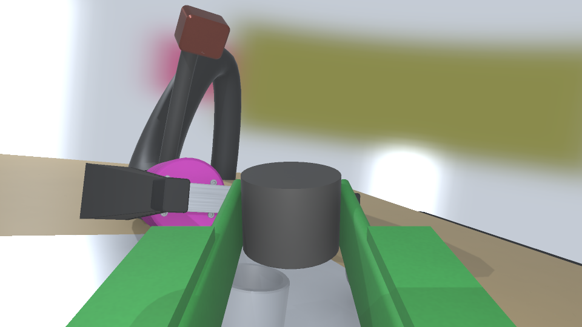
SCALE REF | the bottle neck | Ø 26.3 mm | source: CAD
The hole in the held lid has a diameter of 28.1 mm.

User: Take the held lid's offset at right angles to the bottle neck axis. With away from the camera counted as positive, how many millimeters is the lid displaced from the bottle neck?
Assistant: -1.5 mm
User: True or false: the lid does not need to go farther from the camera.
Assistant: False
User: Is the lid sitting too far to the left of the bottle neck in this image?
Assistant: No
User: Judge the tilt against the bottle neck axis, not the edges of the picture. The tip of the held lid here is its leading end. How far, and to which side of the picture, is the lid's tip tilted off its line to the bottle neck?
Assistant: 7° to the right
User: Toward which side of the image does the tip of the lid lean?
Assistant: Right
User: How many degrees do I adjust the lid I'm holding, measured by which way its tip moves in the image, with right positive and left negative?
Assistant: -7°
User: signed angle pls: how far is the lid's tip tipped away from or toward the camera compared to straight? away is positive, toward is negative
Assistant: +10°
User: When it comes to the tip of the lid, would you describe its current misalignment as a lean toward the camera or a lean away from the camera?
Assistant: Away
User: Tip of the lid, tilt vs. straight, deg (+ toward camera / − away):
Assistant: -10°
